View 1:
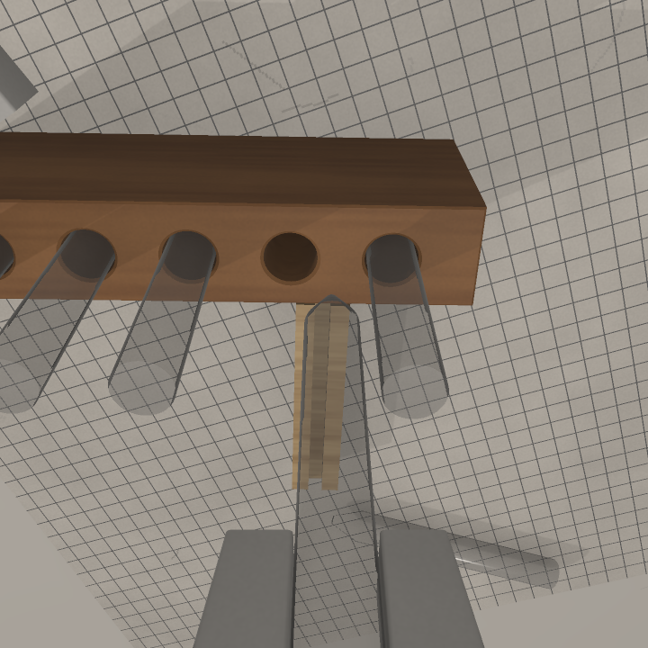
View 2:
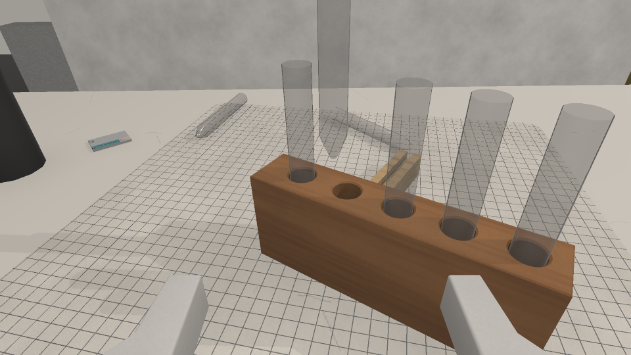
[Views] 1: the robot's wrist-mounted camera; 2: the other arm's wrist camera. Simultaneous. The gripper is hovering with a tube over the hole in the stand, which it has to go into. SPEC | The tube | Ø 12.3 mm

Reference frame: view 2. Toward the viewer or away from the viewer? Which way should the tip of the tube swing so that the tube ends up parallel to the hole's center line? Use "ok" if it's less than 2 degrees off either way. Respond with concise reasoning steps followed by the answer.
Tip at x=333, y=157
50 mm back along its center line: x=333, y=45
If it were straight, that would be at x=333, y=45
The difference has a component of 0.0 px away from the viewer
At about 0.61 px/mm, that's 0.0 / 0.61 = 0.0 mm
Its back end leans asin(0.0 / 50) = 0° that way
Final answer: ok
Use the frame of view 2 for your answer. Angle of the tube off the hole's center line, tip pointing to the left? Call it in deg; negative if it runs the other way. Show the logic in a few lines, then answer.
Tip at x=333, y=157
50 mm back along its center line: x=333, y=45
If it were straight, that would be at x=333, y=45
The difference has a component of 0.0 px to the left
At about 2.59 px/mm, that's 0.0 / 2.59 = 0.0 mm
Its back end leans asin(0.0 / 50) = 0° that way
Final answer: 0
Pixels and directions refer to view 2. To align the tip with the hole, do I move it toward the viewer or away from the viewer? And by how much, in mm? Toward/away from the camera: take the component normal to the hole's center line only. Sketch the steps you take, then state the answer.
View 2: tip at x=333, y=157, hole at x=346, y=189
View 1: tip at x=331, y=300, hole at x=290, y=258
Let g be the gap along the axis, d the offset away from view 2's camera, and s the offset to the right in view 2
s ≈ -6.5 mm
In view 2 it looks 14.9 mm out along the axis: 0.82 g + 0.58 d + 0.01 s = 14.9
In view 1 it looks 10.5 mm across the axis (right is positive): 0.56 d - 0.83 s = 10.5
Solving: g = 11.8 mm, d = 9.1 mm
Final answer: 9.1 mm toward
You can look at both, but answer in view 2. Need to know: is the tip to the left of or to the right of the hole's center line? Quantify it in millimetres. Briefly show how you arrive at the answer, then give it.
Tip at x=333, y=157, hole at x=346, y=189
Gap along the axis ≈ 11.9 mm
Pushed straight in, it lands at x=333, y=178
Its miss has a component of 13.8 px to the left
Scale that way ≈ 2.13 px/mm
Offset = 13.8 / 2.13 = 6.5 mm
Final answer: 6.5 mm left
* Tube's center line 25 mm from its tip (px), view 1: x=332, y=360
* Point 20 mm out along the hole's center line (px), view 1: x=286, y=299
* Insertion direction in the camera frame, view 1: [0.00, -0.52, 0.85]
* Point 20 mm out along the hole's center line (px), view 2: x=347, y=151
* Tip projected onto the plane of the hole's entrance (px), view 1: x=331, y=276
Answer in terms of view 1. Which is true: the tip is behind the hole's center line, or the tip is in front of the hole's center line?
Behind
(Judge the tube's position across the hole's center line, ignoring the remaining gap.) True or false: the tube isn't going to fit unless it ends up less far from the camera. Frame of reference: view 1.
True
